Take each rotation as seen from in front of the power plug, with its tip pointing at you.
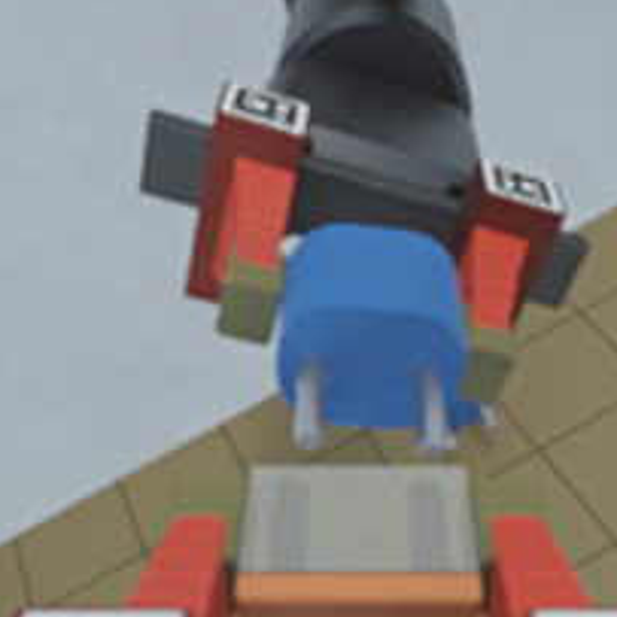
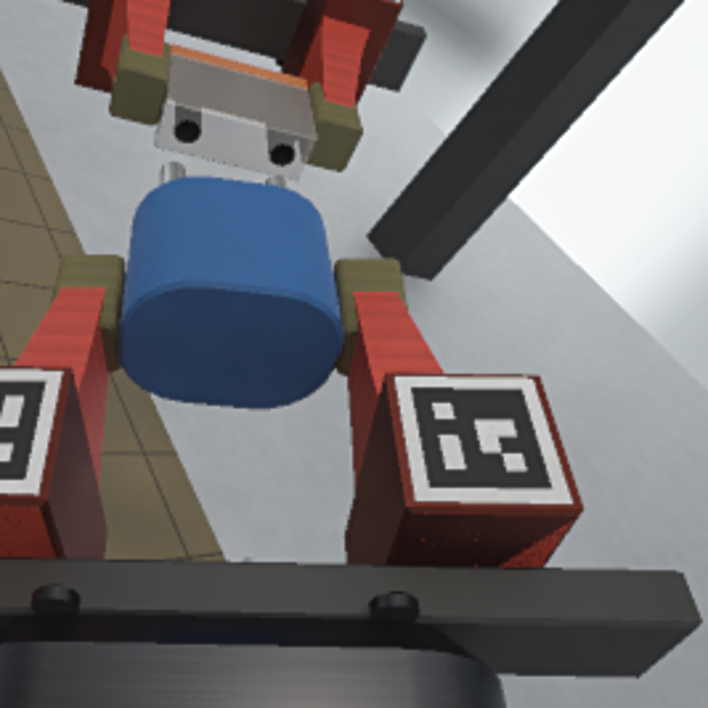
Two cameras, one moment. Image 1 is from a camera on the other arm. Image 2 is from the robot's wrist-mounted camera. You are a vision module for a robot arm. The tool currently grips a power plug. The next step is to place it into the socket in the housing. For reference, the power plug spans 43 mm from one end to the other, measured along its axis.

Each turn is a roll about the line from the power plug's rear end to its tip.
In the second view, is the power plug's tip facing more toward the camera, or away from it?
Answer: away
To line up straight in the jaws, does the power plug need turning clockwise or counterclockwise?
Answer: clockwise
